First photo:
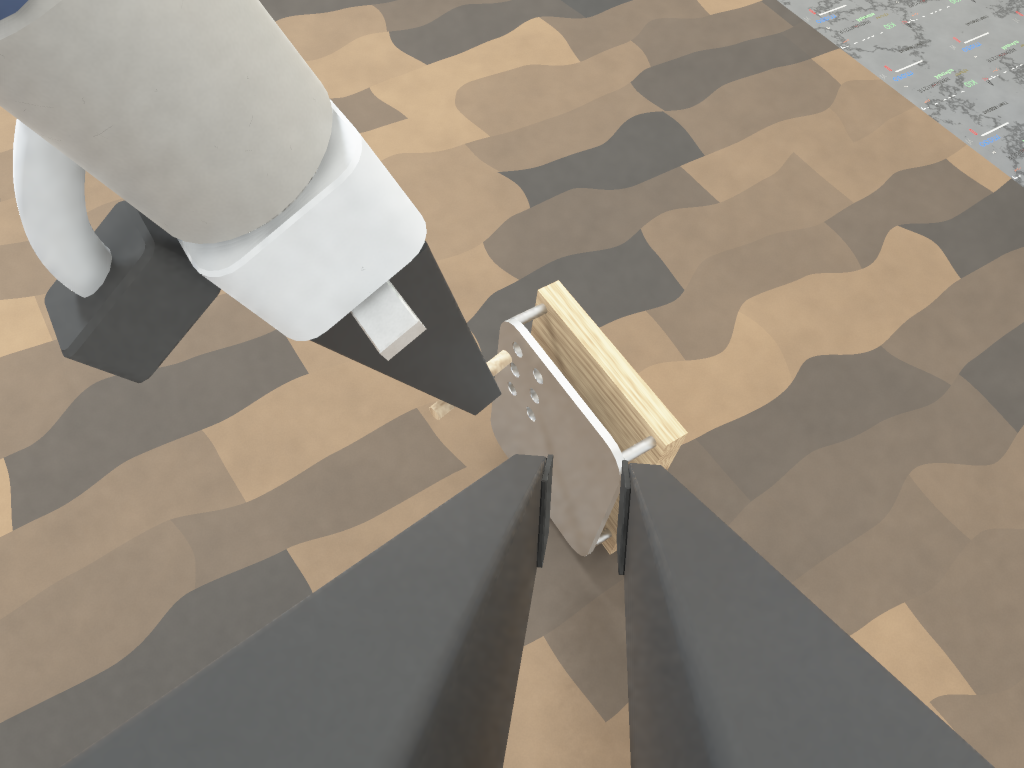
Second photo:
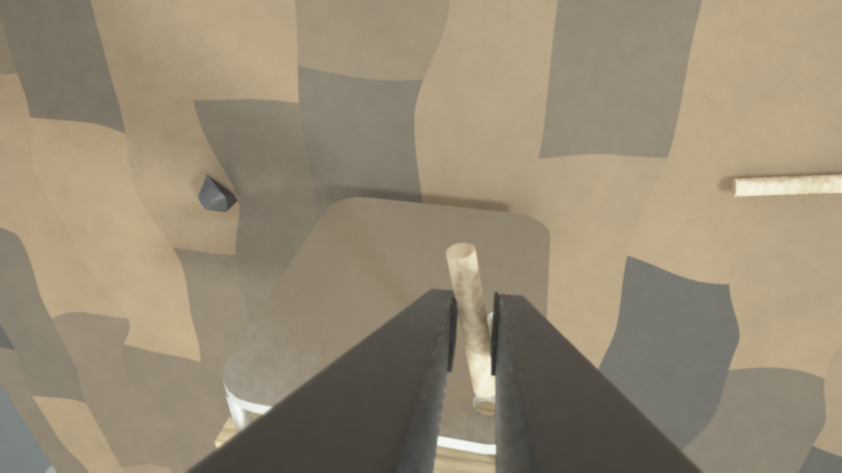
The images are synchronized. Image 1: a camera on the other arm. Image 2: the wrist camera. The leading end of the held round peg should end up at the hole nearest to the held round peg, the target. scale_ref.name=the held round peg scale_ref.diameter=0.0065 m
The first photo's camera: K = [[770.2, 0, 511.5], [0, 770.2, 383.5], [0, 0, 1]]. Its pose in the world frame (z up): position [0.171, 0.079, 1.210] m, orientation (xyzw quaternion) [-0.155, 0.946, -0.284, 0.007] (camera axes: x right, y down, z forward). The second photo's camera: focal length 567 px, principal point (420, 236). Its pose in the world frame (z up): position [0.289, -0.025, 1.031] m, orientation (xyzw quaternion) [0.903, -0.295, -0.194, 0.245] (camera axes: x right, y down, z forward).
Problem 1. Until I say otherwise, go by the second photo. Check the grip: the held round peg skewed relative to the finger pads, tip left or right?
Right

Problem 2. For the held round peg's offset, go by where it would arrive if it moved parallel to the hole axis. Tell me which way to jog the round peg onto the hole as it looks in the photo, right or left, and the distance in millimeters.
Right, 0.9 millimeters

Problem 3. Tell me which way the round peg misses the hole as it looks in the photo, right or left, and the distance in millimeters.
Left, 0.9 millimeters

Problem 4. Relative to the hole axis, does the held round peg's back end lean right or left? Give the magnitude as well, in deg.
11.4° left

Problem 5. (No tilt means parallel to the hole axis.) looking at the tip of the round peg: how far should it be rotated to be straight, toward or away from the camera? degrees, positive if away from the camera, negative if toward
+2.4°

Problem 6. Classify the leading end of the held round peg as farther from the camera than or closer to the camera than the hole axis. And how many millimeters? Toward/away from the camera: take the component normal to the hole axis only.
0.3 mm closer

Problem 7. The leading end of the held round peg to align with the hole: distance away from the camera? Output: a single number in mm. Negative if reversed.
0.3
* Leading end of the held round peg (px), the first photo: (507, 356)
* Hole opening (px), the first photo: (517, 349)
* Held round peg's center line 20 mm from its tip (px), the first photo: (473, 382)
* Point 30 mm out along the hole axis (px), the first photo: (459, 378)
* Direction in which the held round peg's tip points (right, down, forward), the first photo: [0.71, -0.58, 0.40]
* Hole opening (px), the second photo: (488, 403)
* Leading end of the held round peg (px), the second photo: (486, 388)
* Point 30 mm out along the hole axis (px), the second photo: (496, 319)
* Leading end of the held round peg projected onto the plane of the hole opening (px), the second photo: (484, 403)
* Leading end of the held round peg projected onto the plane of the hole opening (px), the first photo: (518, 350)

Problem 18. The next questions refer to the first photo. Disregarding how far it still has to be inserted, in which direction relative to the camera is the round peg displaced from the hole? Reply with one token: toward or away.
toward

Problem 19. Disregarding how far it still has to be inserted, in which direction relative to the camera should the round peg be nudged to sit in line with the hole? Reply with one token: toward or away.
away

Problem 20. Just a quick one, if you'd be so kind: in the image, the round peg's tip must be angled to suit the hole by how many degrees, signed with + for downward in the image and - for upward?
+11.0°
